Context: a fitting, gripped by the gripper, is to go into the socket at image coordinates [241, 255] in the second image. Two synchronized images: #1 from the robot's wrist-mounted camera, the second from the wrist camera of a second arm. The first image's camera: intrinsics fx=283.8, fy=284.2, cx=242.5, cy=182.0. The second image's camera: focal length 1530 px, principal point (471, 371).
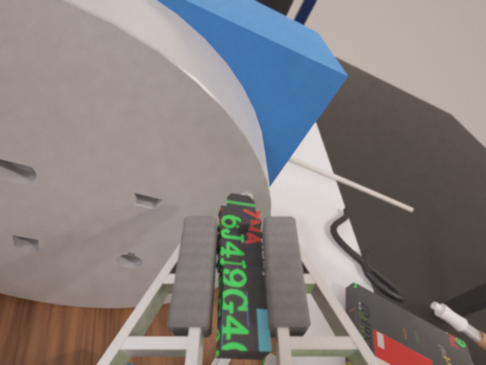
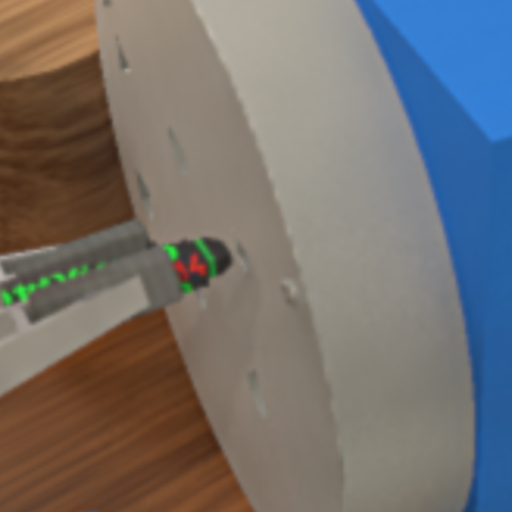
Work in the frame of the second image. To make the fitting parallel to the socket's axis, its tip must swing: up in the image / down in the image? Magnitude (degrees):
0.0°
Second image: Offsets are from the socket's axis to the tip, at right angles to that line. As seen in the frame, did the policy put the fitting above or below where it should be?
Above
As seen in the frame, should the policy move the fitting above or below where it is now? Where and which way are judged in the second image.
Below
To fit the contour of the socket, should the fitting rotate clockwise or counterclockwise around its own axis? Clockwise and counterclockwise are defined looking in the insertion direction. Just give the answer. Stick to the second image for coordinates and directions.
Clockwise
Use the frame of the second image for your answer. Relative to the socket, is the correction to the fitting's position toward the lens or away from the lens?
Away from the lens
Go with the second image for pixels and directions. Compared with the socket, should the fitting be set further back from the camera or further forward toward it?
Further back
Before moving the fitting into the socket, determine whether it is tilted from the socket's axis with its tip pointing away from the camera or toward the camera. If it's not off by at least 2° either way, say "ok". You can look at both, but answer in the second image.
ok
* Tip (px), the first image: (238, 197)
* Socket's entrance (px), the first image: (146, 201)
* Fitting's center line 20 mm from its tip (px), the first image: (240, 268)
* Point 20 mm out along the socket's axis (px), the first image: (130, 260)
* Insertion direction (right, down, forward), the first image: [-0.03, -0.70, 0.71]
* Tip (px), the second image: (227, 253)
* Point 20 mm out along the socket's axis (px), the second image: (137, 287)
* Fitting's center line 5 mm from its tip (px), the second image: (199, 261)
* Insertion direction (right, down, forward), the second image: [0.89, -0.31, 0.33]
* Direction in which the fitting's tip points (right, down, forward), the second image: [0.89, -0.31, 0.33]
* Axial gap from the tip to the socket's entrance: 8.8 mm
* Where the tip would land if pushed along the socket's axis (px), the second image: (278, 237)
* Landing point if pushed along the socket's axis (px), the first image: (238, 174)
